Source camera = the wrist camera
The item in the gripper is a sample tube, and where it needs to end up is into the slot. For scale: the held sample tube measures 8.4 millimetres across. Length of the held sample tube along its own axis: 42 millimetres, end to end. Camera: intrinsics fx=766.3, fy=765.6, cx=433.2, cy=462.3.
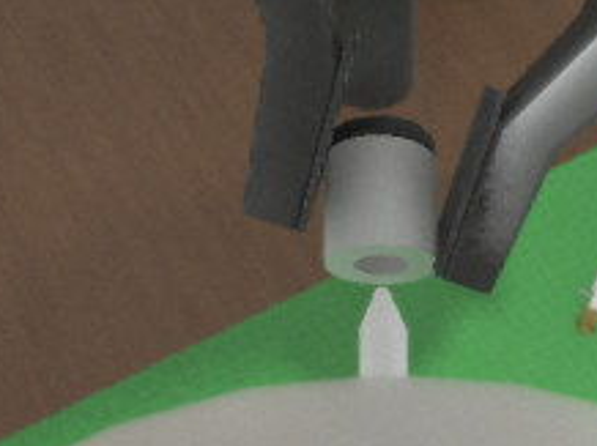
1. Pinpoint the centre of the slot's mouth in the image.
(381, 265)
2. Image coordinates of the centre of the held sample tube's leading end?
(381, 289)
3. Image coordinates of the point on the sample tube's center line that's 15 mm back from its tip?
(383, 370)
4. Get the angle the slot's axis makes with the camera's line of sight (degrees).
69.8 degrees
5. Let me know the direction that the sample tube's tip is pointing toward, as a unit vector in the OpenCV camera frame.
[-0.03, -0.99, 0.10]
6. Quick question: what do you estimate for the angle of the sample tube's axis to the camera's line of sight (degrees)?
71.5 degrees
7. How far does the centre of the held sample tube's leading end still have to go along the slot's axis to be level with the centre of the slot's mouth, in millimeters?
6 mm
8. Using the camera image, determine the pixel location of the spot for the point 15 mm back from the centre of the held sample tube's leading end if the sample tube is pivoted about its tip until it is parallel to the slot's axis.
(382, 370)
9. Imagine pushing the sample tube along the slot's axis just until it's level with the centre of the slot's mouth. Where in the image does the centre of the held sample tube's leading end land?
(381, 257)
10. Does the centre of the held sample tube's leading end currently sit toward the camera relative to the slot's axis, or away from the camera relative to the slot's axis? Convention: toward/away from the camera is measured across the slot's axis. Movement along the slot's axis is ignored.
Toward
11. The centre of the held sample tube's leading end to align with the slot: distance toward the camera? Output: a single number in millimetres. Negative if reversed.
-4
